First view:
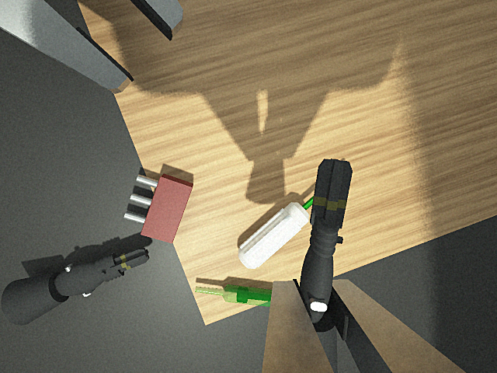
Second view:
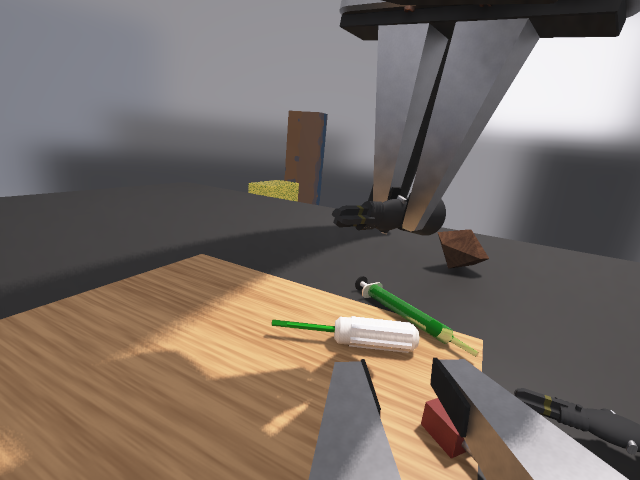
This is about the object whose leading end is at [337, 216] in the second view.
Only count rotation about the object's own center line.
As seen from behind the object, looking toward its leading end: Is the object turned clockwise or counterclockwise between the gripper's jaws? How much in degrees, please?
Counterclockwise, 11°
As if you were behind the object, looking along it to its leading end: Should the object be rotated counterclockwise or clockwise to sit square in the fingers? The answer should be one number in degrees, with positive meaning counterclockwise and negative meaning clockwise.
-11
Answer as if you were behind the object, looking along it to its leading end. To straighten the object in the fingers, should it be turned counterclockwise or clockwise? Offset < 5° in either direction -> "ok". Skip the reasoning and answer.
Clockwise
